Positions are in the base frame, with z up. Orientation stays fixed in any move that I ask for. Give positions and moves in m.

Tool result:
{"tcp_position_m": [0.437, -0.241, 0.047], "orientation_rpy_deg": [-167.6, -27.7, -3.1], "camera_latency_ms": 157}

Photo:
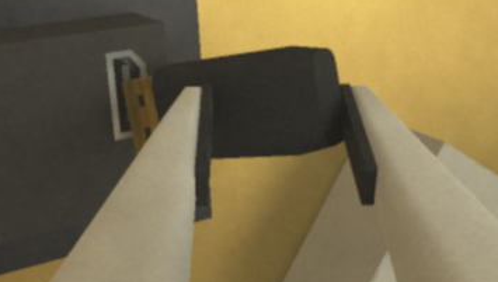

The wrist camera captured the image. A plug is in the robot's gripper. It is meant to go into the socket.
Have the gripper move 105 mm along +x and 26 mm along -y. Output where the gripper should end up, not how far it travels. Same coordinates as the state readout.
[0.542, -0.267, 0.047]
